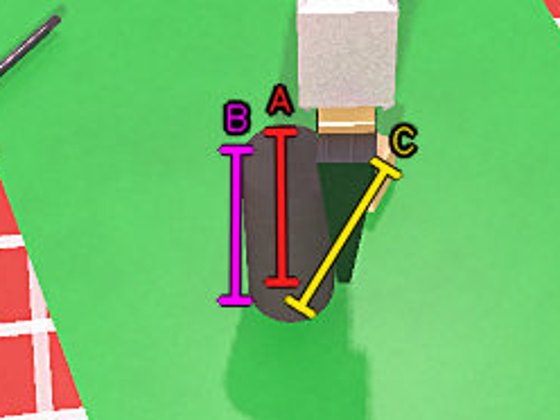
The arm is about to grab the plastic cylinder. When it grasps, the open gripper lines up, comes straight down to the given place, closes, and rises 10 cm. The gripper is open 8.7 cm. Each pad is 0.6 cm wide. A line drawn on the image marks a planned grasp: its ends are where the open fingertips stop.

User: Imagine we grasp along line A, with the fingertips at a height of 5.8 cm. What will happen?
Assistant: It's held firmly, and lifts cleanly.
